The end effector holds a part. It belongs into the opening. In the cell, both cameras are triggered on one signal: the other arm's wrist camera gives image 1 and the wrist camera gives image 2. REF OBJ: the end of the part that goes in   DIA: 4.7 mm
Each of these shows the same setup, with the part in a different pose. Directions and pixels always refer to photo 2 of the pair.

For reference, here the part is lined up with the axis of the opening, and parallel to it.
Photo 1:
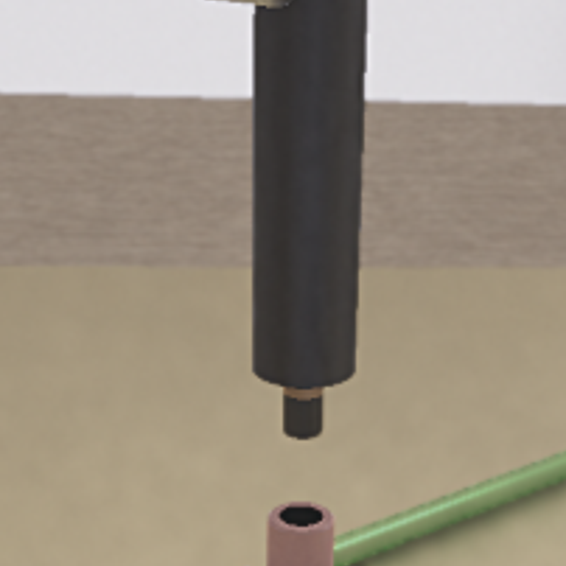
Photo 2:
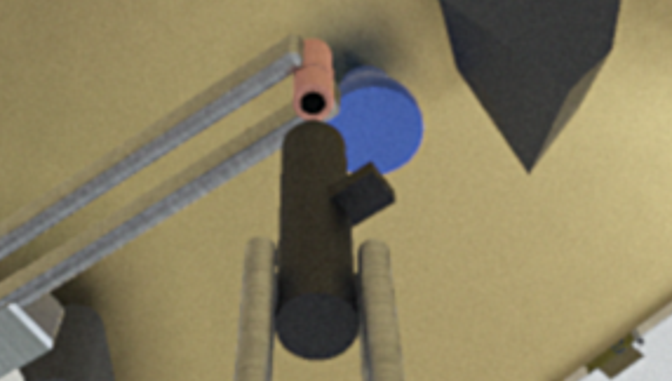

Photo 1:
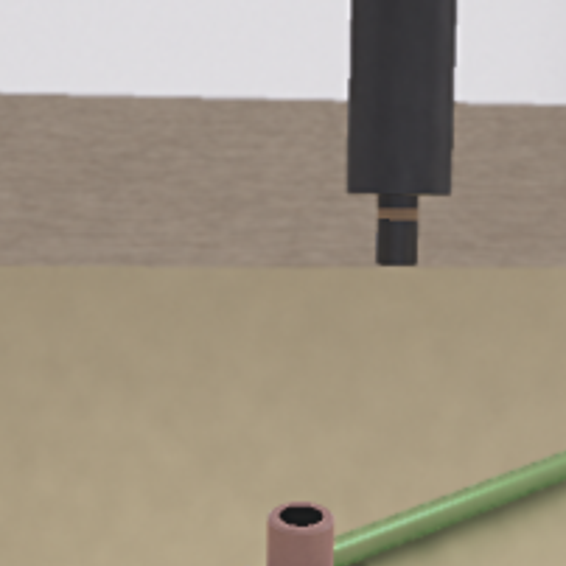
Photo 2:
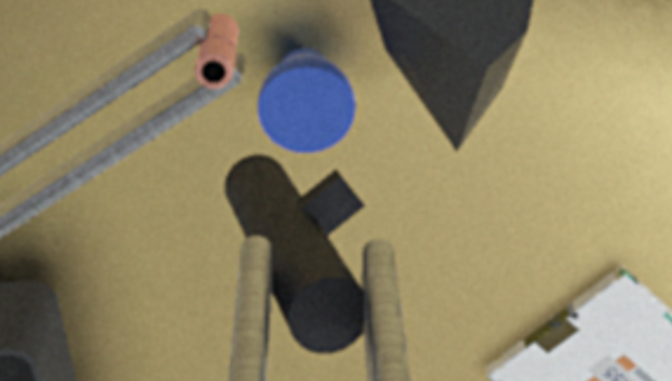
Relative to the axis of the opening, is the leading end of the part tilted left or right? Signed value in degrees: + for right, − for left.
-12.0
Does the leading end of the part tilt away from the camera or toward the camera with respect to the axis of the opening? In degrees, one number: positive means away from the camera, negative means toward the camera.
11.0
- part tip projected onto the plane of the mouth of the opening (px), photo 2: [254, 100]

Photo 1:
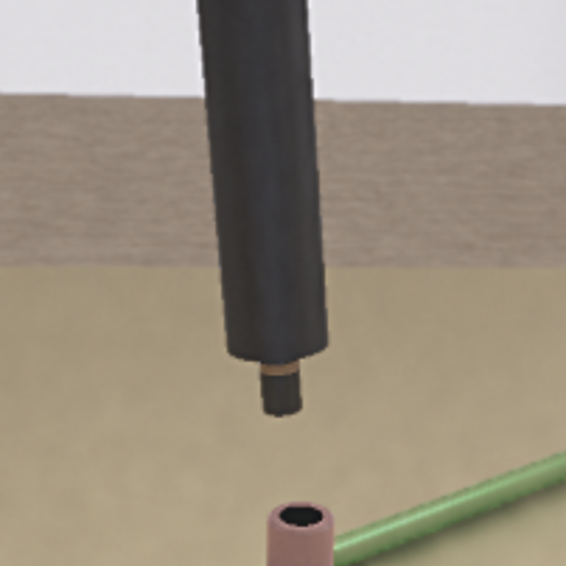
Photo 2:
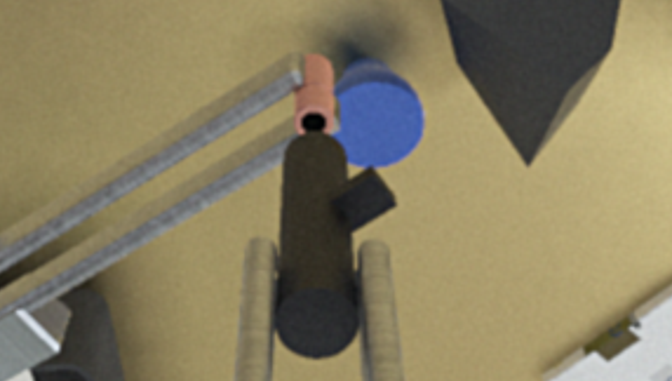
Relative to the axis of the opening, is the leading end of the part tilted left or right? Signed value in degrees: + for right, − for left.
0.0
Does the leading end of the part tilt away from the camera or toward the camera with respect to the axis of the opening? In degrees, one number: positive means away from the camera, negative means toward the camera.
5.6
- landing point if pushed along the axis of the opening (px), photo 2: [314, 109]
